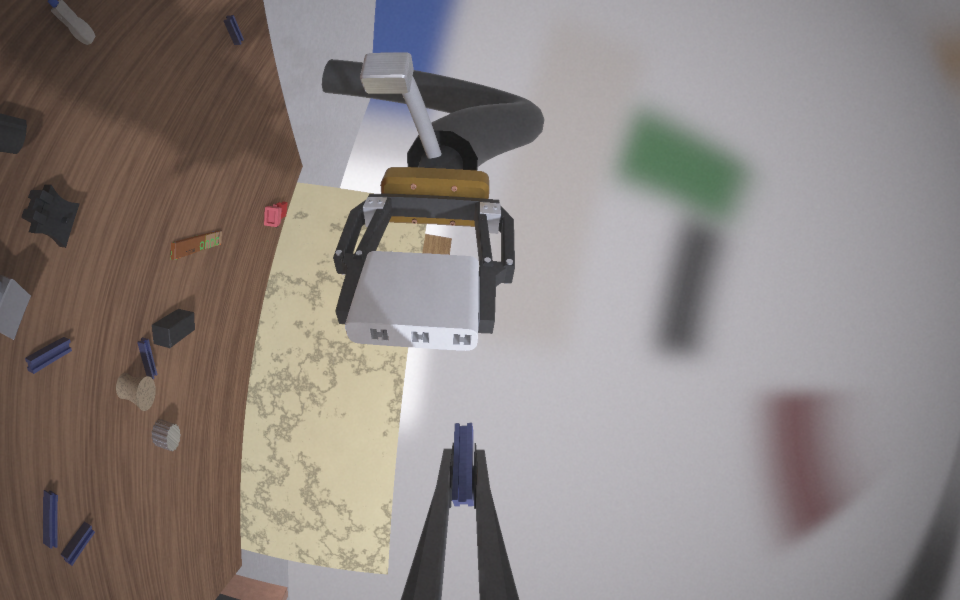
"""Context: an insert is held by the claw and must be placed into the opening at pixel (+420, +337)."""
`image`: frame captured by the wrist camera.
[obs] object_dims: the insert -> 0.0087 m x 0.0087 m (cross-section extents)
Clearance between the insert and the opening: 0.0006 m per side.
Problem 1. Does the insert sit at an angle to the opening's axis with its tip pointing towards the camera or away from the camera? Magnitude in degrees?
away, 9°
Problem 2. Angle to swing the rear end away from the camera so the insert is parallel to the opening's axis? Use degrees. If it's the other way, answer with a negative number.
9
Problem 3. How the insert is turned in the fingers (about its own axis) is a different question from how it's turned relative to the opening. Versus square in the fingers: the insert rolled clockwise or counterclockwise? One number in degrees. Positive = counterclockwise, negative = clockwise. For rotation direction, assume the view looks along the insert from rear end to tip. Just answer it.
7
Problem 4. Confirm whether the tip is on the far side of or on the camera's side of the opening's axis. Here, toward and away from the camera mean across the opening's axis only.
far side
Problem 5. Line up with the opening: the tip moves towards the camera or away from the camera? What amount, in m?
towards, 0.004 m
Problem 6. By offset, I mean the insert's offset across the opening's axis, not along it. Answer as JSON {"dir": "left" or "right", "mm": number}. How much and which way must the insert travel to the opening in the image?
{"dir": "left", "mm": 27}
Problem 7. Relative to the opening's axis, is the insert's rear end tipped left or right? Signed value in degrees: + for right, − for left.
0
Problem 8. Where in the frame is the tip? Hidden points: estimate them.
[464, 427]
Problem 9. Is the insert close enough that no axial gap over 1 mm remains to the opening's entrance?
no
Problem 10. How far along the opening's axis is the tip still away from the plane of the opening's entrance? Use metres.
0.051 m
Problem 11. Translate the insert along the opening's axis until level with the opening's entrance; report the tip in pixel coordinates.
[466, 345]
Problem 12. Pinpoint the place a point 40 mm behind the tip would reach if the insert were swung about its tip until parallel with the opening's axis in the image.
[462, 505]
